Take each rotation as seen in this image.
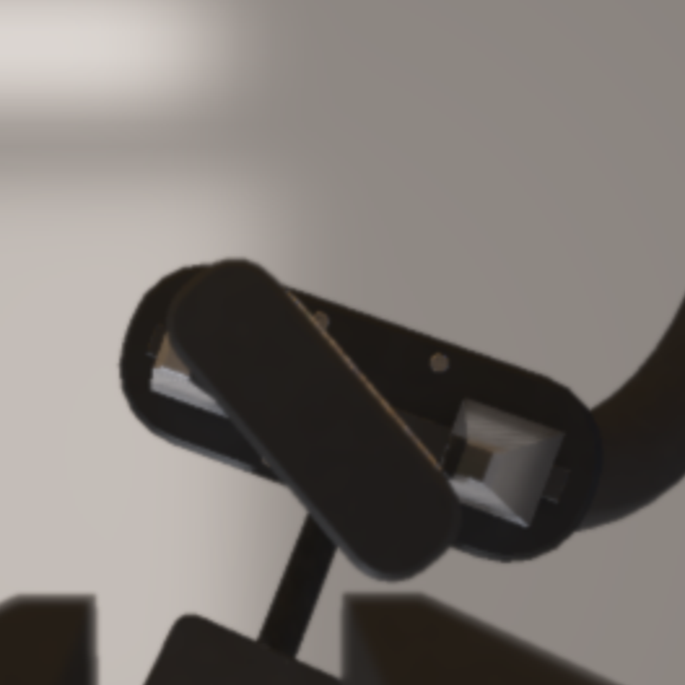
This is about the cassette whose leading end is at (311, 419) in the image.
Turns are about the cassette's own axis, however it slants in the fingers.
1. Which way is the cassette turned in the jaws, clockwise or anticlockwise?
Clockwise
